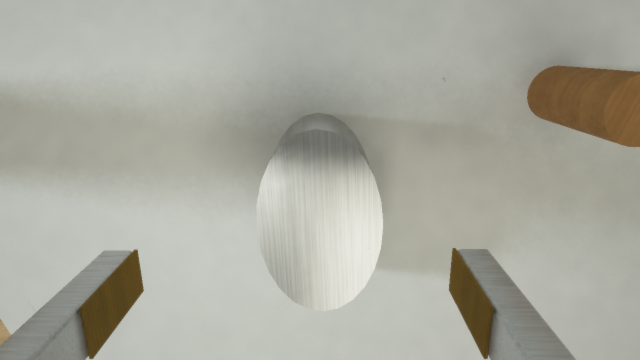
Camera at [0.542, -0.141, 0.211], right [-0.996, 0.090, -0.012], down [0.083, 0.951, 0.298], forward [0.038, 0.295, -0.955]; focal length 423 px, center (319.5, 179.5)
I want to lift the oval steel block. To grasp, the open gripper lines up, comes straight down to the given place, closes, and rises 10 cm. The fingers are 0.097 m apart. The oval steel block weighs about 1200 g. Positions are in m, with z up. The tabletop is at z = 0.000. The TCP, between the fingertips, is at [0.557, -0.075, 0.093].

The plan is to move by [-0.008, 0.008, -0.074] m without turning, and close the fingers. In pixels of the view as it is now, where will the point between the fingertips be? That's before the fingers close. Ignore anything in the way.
[323, 206]

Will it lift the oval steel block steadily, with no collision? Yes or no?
Yes

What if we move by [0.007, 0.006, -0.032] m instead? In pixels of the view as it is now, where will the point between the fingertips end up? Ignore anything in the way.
[283, 244]

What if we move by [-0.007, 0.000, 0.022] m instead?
[314, 308]

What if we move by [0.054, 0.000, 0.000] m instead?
[126, 282]
